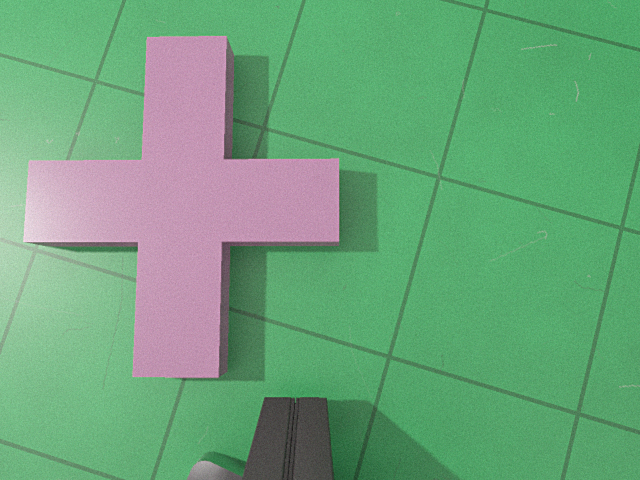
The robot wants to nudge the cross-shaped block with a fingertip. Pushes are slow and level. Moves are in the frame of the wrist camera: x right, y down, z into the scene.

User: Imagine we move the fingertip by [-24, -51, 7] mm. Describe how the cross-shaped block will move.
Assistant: It slides along with almost no turn.

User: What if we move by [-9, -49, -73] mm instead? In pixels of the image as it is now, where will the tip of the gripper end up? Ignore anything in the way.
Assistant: [192, 218]

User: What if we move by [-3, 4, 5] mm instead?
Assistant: [286, 428]
